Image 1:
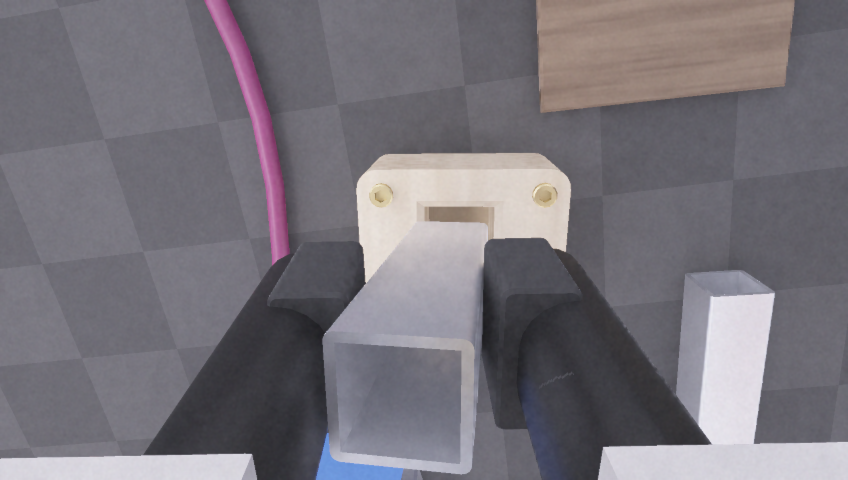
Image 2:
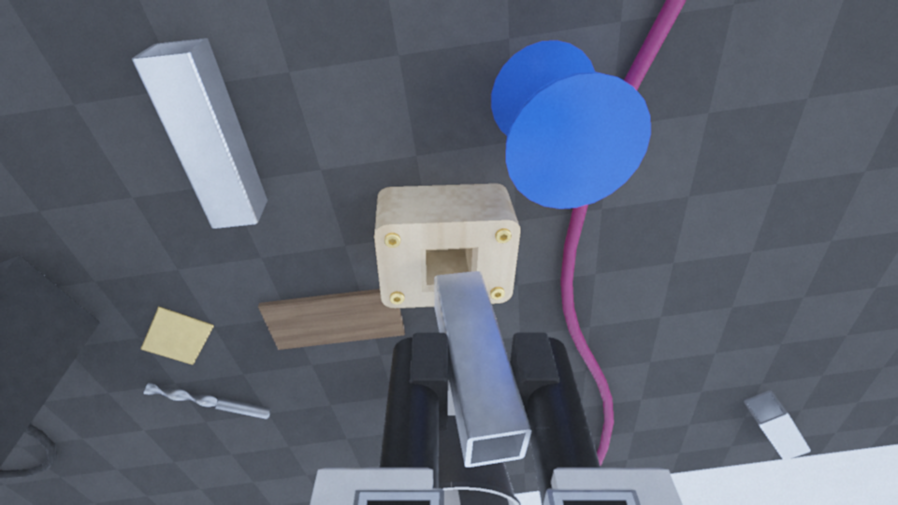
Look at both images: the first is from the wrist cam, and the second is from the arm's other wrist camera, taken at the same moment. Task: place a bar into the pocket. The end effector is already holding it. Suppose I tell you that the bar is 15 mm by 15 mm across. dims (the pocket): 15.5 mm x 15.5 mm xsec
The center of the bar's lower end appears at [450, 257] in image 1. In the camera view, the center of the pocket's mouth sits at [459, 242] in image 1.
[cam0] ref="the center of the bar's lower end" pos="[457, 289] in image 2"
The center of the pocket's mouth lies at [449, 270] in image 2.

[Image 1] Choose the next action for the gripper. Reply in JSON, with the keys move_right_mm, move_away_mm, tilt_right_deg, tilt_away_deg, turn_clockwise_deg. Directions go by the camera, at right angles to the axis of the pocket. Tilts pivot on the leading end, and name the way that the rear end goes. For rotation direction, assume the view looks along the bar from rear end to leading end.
{"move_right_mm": 1.9, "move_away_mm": 0.0, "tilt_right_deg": 5, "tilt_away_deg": 4, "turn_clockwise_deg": 0}
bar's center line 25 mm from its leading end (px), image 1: [434, 303]
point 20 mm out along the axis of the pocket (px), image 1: [460, 277]
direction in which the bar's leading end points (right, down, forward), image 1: [0.15, -0.24, 0.96]
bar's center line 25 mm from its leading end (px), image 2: [473, 354]
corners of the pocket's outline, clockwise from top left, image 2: [425, 253], [473, 251], [471, 286], [426, 288]
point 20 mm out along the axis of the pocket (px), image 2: [454, 312]
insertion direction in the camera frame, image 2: [-0.07, -0.61, 0.79]
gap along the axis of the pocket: 9.8 mm
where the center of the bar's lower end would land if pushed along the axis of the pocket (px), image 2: [454, 270]
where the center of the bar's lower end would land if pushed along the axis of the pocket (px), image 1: [450, 242]
